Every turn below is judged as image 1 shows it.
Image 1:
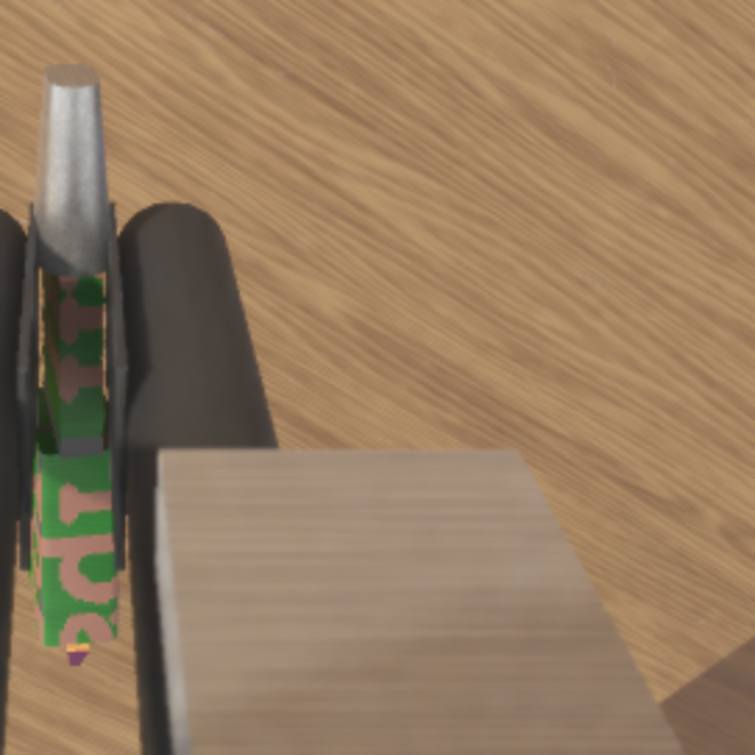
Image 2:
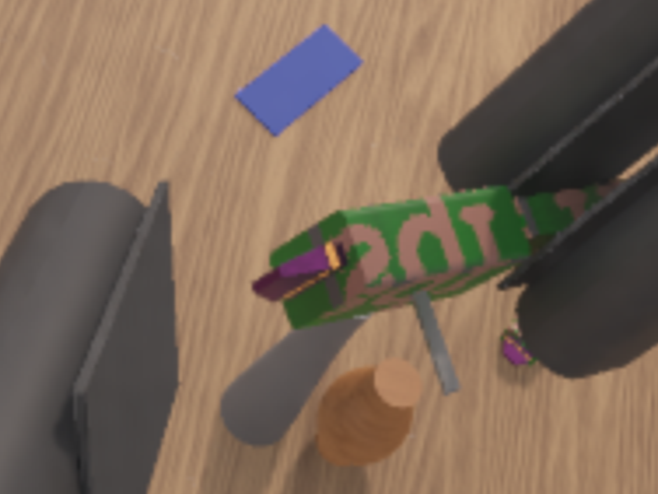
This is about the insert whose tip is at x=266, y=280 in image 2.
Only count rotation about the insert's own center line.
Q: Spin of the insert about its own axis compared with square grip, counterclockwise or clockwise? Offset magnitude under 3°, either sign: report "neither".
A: Counterclockwise
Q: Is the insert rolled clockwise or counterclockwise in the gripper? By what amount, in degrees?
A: Counterclockwise, 8.3°
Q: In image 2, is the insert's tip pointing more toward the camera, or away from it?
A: Toward
